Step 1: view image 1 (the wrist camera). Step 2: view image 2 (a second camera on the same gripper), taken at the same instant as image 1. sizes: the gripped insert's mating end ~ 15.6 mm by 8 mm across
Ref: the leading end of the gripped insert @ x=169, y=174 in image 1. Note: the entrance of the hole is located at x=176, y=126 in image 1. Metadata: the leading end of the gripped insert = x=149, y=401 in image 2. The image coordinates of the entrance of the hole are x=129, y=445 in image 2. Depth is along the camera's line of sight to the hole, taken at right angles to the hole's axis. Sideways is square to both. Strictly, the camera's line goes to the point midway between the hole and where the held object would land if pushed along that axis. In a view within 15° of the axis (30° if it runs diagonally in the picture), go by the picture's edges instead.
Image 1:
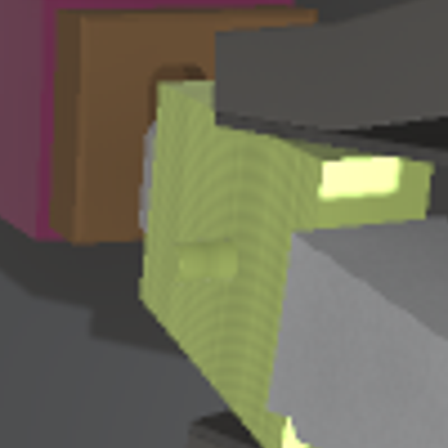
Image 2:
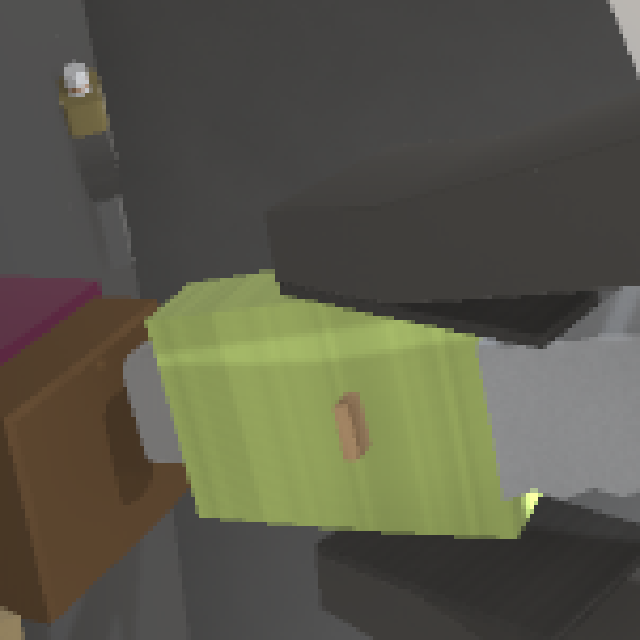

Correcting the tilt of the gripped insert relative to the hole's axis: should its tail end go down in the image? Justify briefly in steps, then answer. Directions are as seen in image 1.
Tip at x=169, y=174
50 mm back along its center line: x=363, y=317
If it were straight, that would be at x=369, y=269
The difference has a component of 46.9 px down in the image
At about 10.66 px/mm, that's 46.9 / 10.66 = 4.4 mm
Its tail end leans asin(4.4 / 50) = 5° that way, so its tip points up in the image
Answer: no

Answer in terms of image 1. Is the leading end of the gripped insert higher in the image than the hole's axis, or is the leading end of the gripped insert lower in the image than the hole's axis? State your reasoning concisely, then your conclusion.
Tip at x=169, y=174, hole at x=176, y=126
Gap along the axis ≈ 3.1 mm
Pushed straight in, it lands at x=160, y=170
Its miss has a component of 46.7 px down in the image
Scale that way ≈ 7.76 px/mm
Offset = 46.7 / 7.76 = 6.0 mm
Answer: lower

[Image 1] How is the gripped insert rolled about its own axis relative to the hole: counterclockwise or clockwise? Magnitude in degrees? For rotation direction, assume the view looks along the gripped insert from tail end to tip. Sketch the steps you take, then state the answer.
Across its tip, its midline runs from x=164, y=229 to x=174, y=118
Matched to the hole, that would run from x=164, y=229 to x=174, y=118
So it's rolled about 0°
Answer: 0°

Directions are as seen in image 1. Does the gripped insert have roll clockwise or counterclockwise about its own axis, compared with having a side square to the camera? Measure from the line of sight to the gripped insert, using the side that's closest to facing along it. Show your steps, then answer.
Across its tip, its midline runs from x=164, y=229 to x=174, y=118
Square to the camera, that would run from x=135, y=221 to x=203, y=126
So it's rolled about 35° counterclockwise
Answer: counterclockwise

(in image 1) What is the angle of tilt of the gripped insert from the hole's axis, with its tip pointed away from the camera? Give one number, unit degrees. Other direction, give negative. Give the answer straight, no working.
-2

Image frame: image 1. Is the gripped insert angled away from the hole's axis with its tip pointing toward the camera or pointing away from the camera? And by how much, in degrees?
2° toward
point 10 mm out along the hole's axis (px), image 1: x=208, y=138
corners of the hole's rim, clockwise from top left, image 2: x=101, y=406, x=135, y=377, x=155, y=481, x=122, y=513
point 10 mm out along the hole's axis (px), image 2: x=195, y=452
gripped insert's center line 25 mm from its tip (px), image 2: x=322, y=396
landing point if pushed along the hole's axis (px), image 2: x=129, y=400
